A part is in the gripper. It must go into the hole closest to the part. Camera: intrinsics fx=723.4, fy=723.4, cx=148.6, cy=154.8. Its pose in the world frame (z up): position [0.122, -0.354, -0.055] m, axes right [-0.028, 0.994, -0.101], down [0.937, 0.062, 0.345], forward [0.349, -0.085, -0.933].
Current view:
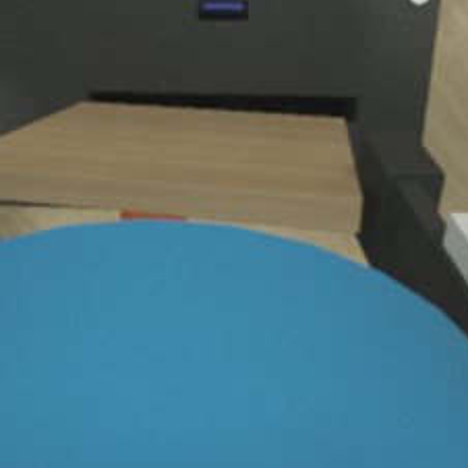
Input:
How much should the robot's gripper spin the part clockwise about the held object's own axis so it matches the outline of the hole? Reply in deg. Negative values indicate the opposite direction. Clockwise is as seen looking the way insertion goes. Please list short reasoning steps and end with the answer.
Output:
Across its leading end, its midline runs from [81, 111] to [342, 128]
Matched to the hole, that would run from [81, 113] to [343, 126]
So it's rolled about 1° clockwise
Answer: -1
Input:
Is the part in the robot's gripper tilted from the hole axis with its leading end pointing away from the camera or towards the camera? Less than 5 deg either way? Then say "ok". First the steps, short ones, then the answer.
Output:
Leading end at [207, 119]
50 mm back along its center line: [169, 160]
If it were straight, that would be at [200, 197]
The difference has a component of 32.9 px towards the camera
At about 4.81 px/mm, that's 32.9 / 4.81 = 6.8 mm
Its tail end leans asin(6.8 / 50) = 8° that way, so its leading end points away from the camera
Answer: away
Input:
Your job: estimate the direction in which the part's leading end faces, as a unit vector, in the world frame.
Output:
[0.14, 0.13, -0.98]
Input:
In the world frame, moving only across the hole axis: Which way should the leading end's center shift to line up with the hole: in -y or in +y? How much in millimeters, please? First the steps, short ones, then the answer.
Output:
Move right ≈ 3.1 mm, along [0.00, 1.00, 0.00]
Move away from the camera ≈ -1.8 mm, along [1.00, 0.00, 0.00]
y: 3.1 × 1.0 + -1.8 × 0.0 = 3.1 mm
Answer: +y, 3.1 mm
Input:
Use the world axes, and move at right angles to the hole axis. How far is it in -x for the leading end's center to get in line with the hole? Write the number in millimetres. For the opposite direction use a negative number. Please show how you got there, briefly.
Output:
Move right ≈ 3.1 mm, along [0.00, 1.00, 0.00]
Move away from the camera ≈ -1.8 mm, along [1.00, 0.00, 0.00]
x: 3.1 × 0.0 + -1.8 × 1.0 = -1.8 mm
Answer: 1.8
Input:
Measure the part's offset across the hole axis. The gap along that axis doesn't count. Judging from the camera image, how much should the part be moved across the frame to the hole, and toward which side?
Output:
3.1 mm toward the right
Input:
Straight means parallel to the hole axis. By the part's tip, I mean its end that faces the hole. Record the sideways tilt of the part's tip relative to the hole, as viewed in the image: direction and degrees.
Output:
Right, 7°
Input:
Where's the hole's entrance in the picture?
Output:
[220, 108]
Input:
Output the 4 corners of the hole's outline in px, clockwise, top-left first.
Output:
[88, 93], [356, 98], [354, 124], [89, 118]
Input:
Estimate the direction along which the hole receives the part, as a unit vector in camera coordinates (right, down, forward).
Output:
[0.10, -0.34, 0.93]
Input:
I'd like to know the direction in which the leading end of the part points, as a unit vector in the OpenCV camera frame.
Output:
[0.22, -0.20, 0.95]
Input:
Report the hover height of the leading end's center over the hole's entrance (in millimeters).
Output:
4.6 mm
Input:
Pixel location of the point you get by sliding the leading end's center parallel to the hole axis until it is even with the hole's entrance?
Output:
[207, 114]
